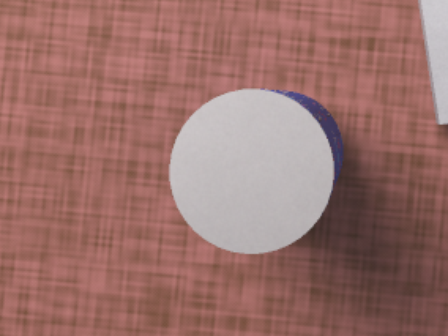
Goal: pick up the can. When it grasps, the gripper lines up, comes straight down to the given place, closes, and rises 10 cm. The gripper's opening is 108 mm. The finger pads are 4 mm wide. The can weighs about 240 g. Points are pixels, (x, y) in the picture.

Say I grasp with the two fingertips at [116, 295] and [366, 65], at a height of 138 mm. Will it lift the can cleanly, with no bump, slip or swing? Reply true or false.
false
